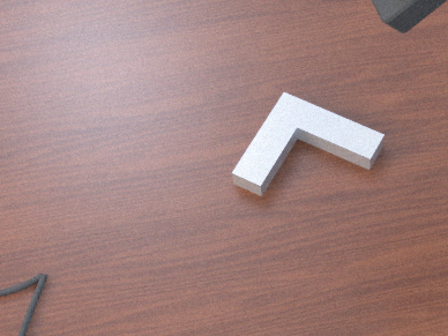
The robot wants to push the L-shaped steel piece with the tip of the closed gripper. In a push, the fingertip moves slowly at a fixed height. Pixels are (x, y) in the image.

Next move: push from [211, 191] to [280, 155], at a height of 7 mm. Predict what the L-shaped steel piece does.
It slides along with almost no turn.
